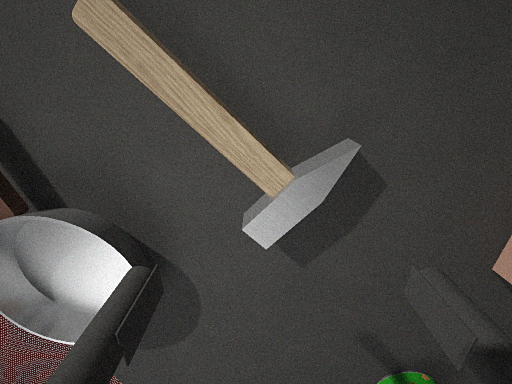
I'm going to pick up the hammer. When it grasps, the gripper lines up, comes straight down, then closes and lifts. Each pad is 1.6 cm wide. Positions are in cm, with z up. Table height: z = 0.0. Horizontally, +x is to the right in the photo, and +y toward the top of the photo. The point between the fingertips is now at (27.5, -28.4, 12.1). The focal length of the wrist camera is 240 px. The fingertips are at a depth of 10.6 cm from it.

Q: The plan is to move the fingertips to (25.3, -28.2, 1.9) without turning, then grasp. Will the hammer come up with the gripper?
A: No

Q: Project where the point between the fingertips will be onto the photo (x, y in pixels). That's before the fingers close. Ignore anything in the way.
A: (246, 187)

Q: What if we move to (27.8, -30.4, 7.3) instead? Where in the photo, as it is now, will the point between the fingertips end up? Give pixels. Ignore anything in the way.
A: (279, 249)

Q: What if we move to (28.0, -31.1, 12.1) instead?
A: (290, 321)
